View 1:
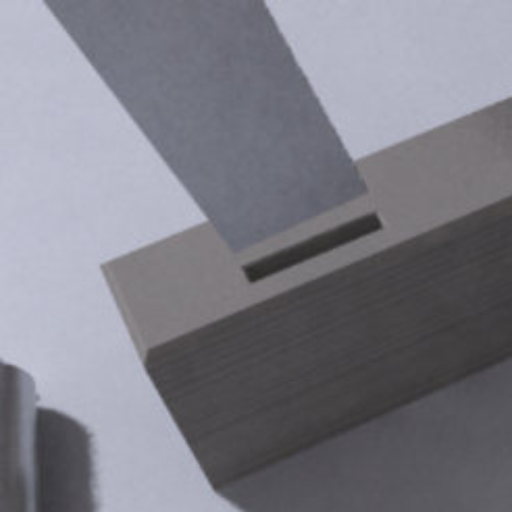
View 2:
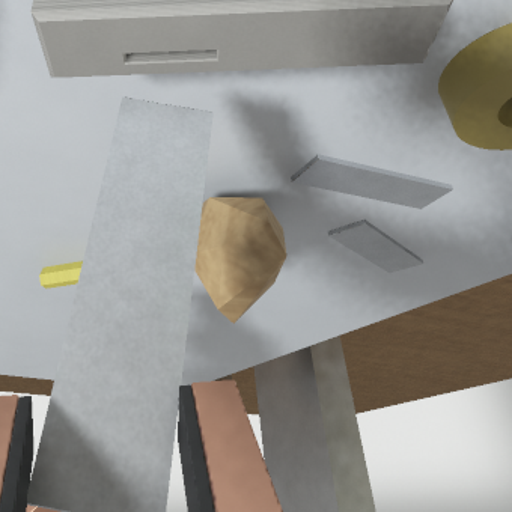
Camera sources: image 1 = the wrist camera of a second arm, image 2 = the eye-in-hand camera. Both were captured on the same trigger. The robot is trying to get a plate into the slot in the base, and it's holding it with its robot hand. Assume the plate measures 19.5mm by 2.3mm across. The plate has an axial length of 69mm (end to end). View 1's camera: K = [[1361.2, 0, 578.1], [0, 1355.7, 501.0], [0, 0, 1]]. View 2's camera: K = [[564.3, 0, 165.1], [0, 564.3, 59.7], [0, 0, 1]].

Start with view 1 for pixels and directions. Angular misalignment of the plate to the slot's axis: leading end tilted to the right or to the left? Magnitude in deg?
9 degrees right

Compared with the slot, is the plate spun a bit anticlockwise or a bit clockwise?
clockwise

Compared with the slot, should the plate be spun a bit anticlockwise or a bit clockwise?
anticlockwise

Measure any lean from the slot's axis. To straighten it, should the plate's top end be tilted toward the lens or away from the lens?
Away from the lens, 4 degrees.

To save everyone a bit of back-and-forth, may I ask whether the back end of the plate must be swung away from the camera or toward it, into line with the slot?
Away

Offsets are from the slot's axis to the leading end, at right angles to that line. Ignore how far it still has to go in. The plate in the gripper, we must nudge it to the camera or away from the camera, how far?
Away from the camera, 4.2 mm.
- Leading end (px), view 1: [299, 217]
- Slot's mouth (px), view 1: [314, 246]
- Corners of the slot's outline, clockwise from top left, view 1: [243, 267], [376, 212], [384, 225], [250, 282]
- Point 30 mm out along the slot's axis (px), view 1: [257, 80]
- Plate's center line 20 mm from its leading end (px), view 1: [235, 119]
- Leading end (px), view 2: [167, 106]
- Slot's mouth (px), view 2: [171, 57]
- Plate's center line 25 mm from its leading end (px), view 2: [147, 218]
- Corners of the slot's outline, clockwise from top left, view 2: [124, 54], [217, 50], [216, 59], [125, 63]
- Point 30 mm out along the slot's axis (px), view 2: [175, 179]
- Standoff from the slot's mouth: 10.4 mm
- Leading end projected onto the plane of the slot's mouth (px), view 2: [166, 69]
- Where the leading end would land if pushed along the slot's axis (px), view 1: [317, 269]
